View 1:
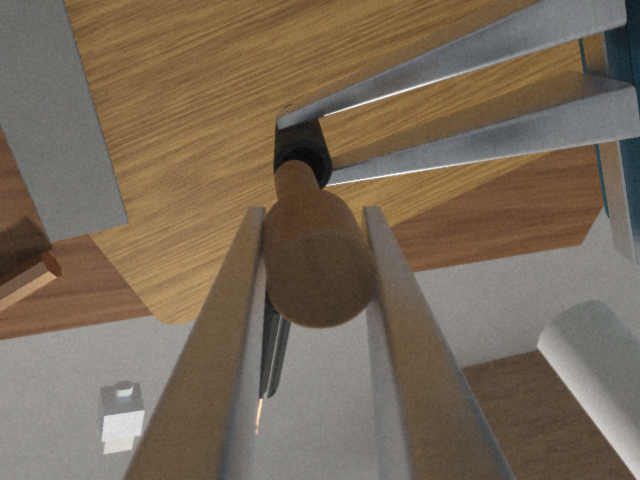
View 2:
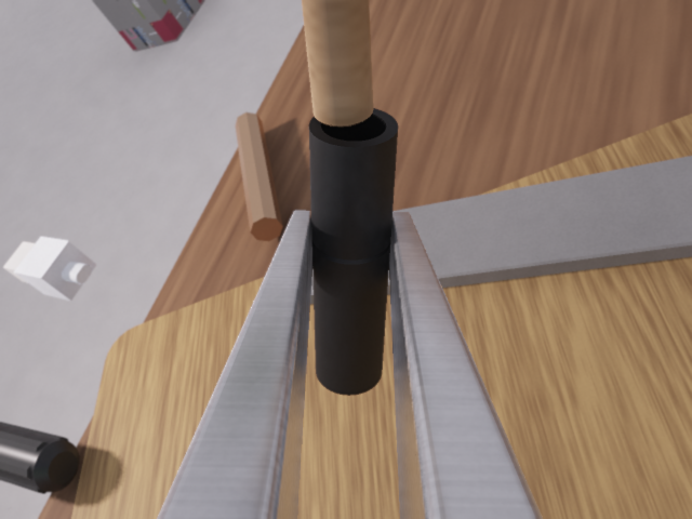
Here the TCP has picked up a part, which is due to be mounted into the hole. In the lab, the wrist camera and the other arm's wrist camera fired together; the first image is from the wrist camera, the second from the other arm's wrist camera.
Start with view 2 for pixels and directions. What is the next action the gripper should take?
Swing the part's tail end 4.1° right and 2.8° away from the camera, pivoting on its tip. Move the part 1.5 mm right and 2.5 mm toward the camera. Then push it straight in.
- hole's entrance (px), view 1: [302, 168]
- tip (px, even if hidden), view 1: [294, 179]
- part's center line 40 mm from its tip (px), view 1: [316, 258]
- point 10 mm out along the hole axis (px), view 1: [304, 180]
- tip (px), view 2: [343, 112]
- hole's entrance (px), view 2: [353, 125]
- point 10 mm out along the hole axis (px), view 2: [354, 57]
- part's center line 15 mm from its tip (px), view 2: [336, 9]
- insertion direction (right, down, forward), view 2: [-0.01, 0.78, 0.62]
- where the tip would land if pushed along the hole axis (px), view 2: [343, 117]
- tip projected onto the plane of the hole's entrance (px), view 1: [294, 178]
